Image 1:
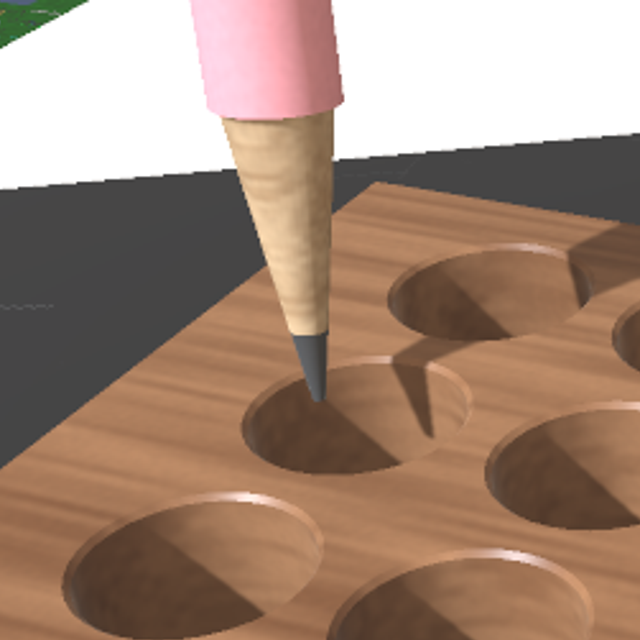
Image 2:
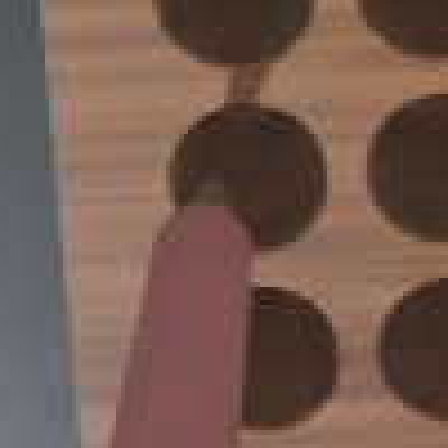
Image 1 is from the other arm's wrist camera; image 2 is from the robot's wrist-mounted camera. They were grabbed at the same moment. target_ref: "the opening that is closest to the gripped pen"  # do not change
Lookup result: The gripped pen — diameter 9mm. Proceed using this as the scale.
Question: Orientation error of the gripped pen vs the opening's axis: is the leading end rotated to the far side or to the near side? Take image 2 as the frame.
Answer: Far side
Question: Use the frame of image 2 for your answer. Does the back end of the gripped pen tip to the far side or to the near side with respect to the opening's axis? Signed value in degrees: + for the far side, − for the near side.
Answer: -9
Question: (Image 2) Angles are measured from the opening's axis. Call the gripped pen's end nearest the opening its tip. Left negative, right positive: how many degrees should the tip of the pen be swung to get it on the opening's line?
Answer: -3°
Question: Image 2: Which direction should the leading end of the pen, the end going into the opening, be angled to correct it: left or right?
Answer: left
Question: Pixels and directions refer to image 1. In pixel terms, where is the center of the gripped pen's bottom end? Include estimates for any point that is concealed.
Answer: [319, 399]
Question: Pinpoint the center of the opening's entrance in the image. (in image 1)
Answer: [358, 412]
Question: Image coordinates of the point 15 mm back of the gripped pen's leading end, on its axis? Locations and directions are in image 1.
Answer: [289, 194]
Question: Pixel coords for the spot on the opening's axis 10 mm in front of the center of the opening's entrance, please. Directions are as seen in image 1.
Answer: [333, 287]
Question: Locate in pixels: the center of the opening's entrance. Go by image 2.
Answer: [249, 178]
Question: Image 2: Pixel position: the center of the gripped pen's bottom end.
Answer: [215, 177]
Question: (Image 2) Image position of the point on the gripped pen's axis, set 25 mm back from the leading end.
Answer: [201, 269]
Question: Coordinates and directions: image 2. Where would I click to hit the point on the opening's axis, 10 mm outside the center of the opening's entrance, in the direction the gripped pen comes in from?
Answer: [252, 228]
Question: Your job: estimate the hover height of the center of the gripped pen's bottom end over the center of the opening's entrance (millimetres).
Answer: 0
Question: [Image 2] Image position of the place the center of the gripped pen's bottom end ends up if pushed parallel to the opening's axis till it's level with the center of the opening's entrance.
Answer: [214, 176]
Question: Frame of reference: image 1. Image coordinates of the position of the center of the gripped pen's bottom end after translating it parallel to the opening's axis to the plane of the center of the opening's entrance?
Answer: [319, 401]
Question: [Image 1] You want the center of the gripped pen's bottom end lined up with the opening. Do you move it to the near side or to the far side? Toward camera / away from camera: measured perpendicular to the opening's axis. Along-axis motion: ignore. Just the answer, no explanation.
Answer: Near side
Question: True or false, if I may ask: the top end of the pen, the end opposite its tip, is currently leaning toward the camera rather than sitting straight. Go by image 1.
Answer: False
